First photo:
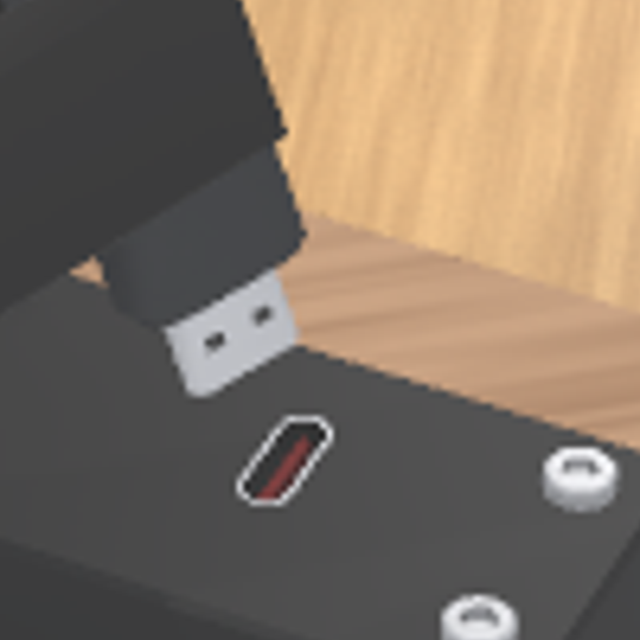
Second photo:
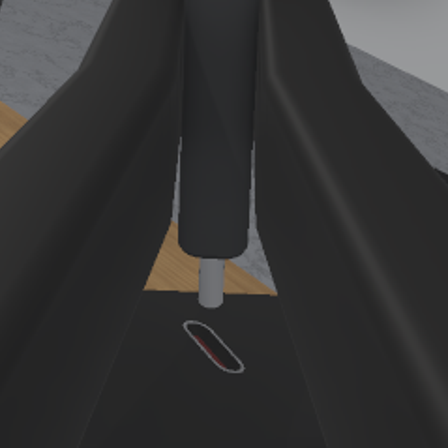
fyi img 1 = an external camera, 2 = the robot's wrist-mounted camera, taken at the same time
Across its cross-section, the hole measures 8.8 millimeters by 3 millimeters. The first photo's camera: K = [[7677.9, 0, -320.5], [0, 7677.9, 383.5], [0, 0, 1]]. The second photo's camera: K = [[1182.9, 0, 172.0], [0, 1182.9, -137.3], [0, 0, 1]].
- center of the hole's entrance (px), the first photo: (285, 460)
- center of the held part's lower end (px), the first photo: (244, 365)
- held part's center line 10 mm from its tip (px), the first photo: (198, 236)
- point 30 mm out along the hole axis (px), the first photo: (293, 94)
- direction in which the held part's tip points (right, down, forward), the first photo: [0.33, 0.82, 0.48]
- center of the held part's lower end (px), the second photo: (211, 285)
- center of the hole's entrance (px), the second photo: (213, 346)
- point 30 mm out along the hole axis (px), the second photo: (306, 81)
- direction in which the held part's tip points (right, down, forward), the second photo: [-0.03, 0.97, 0.25]
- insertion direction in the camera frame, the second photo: [-0.32, 0.94, 0.08]
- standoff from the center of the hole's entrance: 6.9 mm
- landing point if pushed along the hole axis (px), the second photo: (189, 346)
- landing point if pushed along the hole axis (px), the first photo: (242, 446)

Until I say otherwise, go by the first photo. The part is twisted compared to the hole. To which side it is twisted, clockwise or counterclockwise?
Clockwise

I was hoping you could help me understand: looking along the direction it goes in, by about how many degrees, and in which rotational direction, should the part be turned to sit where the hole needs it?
32° counterclockwise

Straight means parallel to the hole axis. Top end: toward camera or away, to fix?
toward

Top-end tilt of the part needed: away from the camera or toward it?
The top end needs tilting 9° toward the camera.

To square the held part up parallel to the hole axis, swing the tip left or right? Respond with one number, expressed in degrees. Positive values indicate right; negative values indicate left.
-18

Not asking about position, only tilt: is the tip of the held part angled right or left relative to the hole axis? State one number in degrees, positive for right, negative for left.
18

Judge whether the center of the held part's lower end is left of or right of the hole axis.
left

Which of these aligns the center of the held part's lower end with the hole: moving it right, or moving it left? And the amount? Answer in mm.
2.7 mm right

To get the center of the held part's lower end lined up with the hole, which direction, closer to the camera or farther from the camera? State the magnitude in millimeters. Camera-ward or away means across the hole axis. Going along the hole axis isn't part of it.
1.3 mm closer

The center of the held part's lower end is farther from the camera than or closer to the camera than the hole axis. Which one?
farther
